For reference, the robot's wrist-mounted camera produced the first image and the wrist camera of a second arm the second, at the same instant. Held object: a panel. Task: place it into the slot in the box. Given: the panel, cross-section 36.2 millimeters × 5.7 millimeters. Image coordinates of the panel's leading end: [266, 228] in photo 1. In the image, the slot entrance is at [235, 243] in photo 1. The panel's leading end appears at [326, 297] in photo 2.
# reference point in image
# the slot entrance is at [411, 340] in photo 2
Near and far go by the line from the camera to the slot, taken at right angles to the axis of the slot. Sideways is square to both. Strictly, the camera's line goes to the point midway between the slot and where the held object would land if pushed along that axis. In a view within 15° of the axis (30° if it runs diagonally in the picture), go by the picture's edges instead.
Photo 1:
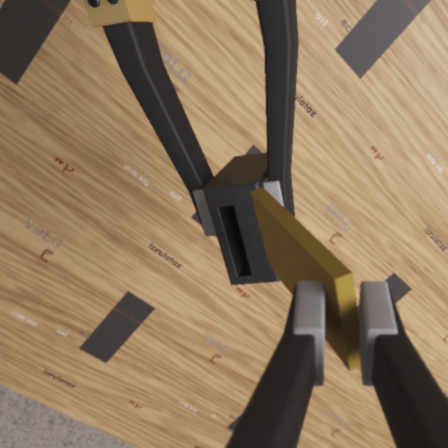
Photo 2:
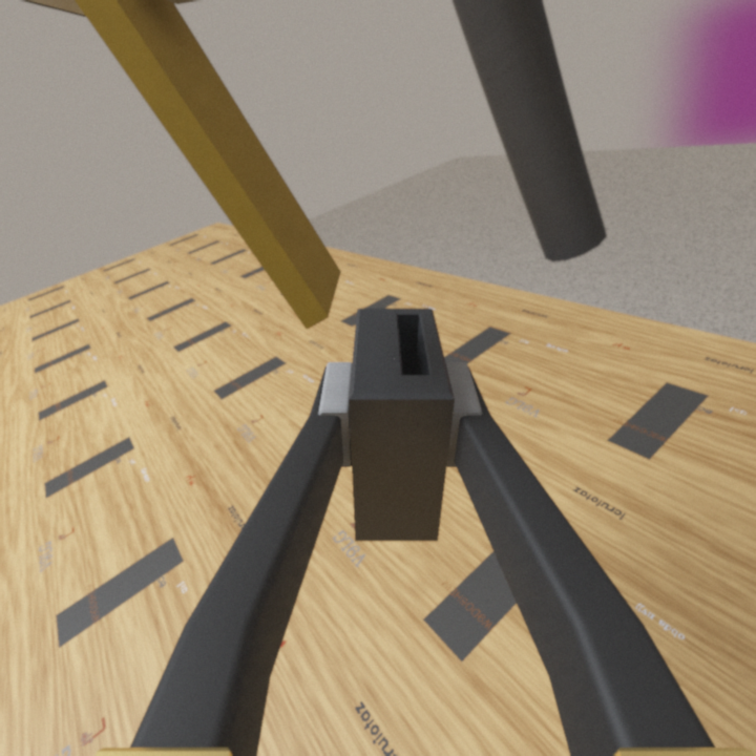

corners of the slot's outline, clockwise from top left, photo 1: [218, 207], [233, 206], [251, 275], [237, 277]
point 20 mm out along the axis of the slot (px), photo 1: [223, 262]
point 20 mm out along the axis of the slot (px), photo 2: [415, 276]
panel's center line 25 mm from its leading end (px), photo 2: [266, 205]
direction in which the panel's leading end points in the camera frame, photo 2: [0.50, 0.76, 0.41]
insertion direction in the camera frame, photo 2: [0.00, 0.83, 0.55]
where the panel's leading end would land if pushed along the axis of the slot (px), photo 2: [331, 365]
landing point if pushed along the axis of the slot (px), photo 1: [275, 211]
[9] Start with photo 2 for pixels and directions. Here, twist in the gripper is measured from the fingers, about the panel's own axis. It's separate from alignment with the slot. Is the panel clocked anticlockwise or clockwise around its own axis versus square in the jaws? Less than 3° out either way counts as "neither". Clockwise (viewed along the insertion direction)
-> anticlockwise
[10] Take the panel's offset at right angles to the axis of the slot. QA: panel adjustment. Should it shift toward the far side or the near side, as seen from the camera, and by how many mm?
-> Far side, 14 mm
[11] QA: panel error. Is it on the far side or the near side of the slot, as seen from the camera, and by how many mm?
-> Near side, 14 mm
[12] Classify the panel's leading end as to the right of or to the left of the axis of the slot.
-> left
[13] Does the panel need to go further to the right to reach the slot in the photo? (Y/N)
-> Y
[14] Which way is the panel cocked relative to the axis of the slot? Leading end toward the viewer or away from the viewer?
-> toward
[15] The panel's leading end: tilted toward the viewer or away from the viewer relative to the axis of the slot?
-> toward
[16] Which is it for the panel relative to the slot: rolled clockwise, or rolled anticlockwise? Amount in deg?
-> 1° anticlockwise
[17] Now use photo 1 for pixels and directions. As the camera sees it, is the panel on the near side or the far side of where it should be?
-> the near side
